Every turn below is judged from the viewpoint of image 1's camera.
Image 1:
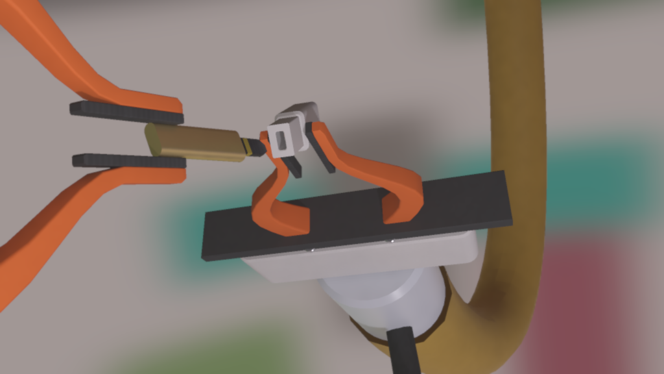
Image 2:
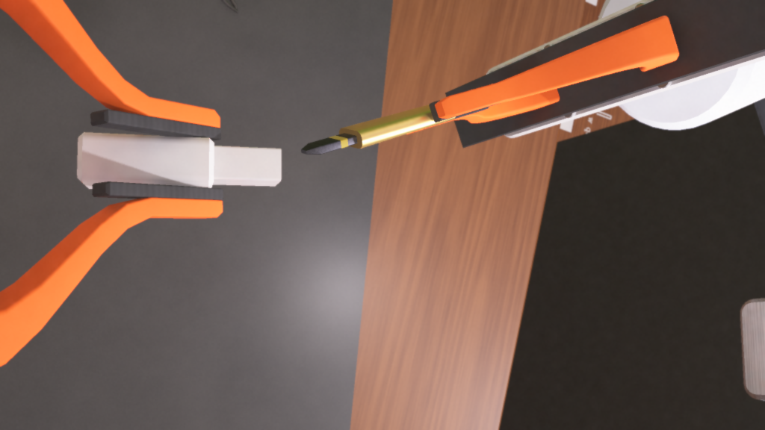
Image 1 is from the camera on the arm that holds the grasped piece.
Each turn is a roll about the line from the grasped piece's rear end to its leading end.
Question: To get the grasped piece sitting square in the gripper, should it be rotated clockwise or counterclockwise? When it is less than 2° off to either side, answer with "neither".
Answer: clockwise
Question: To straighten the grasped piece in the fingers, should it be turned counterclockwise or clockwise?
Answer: clockwise
